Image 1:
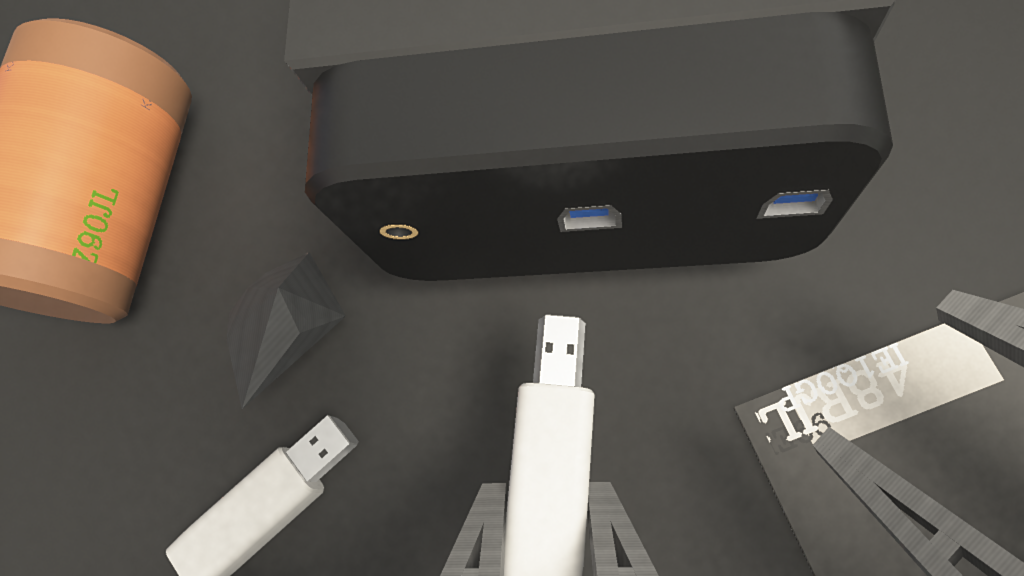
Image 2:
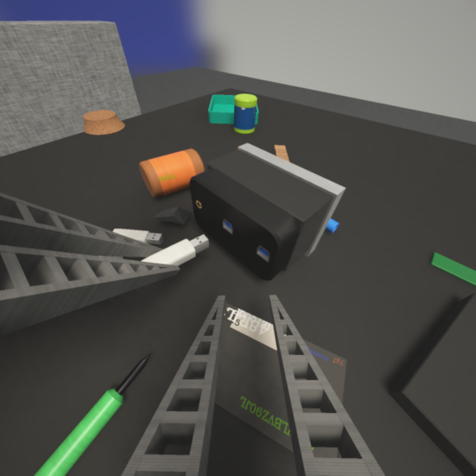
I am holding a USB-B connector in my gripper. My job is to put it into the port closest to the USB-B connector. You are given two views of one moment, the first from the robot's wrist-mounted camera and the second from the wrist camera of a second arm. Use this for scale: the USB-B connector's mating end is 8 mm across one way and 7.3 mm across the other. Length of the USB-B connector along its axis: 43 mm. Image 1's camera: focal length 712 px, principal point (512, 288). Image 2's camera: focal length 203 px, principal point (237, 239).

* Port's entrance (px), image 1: (589, 218)
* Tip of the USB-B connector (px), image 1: (561, 321)
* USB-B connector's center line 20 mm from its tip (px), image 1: (552, 438)
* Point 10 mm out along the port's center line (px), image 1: (592, 275)
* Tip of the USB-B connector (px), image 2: (206, 240)
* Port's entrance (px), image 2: (227, 226)
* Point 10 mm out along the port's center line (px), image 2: (217, 233)
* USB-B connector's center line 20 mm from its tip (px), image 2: (180, 252)
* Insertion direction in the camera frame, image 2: [0.71, -0.51, 0.48]
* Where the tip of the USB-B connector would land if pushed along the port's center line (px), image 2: (222, 229)
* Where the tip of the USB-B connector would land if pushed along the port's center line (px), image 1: (559, 236)

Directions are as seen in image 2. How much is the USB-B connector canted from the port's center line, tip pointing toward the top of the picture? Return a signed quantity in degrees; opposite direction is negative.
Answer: -6

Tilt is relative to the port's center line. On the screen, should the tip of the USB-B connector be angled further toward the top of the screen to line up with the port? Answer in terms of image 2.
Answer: Yes

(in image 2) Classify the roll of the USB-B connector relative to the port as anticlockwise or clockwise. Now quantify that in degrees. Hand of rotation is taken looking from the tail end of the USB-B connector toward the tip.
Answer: Clockwise, 6 deg

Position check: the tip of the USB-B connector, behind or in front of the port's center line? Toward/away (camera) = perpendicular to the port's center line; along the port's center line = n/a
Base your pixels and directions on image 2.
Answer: Behind

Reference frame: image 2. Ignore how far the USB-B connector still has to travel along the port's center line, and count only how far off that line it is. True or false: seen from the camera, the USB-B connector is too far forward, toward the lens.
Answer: False

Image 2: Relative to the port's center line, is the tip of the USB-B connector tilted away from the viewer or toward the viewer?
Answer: Toward

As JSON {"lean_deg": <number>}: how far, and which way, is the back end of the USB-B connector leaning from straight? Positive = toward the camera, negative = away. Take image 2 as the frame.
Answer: {"lean_deg": -2}

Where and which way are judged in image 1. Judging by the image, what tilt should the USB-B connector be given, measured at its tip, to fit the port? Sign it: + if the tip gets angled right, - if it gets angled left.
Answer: -6°

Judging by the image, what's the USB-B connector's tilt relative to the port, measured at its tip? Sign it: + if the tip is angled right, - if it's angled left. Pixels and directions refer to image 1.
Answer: 6°
